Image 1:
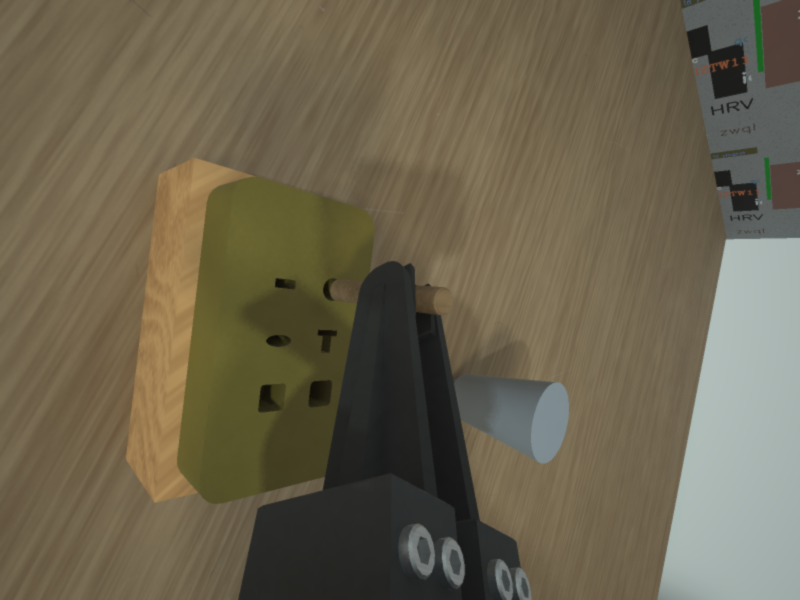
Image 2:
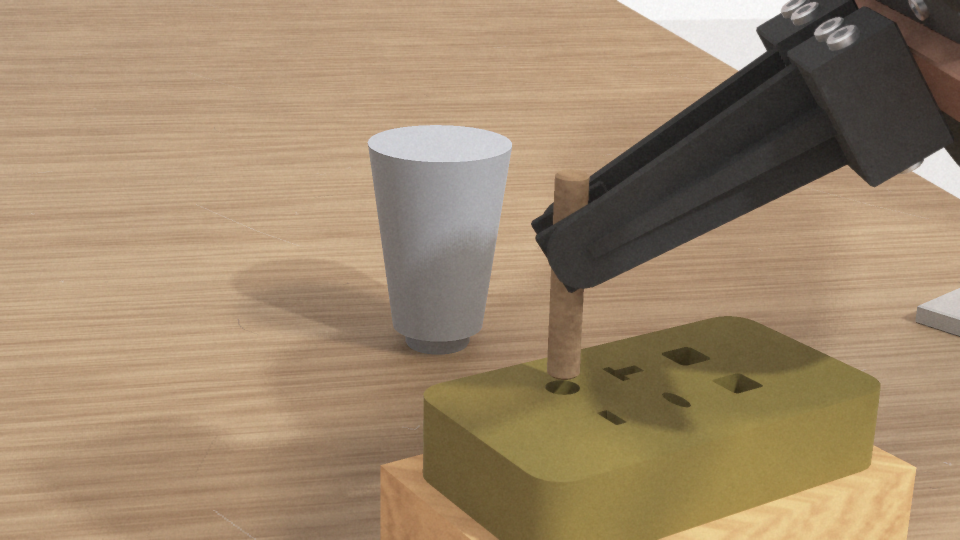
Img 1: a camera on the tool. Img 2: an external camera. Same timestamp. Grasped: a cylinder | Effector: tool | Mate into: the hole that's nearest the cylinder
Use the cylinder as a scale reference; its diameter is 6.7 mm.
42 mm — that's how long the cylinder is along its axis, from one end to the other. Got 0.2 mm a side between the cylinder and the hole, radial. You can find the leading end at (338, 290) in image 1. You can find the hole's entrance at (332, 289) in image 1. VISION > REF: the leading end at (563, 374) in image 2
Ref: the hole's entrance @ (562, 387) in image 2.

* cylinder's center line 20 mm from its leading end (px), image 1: (381, 294)
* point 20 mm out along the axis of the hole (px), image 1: (374, 294)
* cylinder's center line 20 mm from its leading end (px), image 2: (567, 281)
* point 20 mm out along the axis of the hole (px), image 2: (566, 295)
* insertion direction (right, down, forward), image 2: [-0.02, 0.94, 0.34]
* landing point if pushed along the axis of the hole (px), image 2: (562, 387)
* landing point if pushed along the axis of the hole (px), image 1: (332, 289)
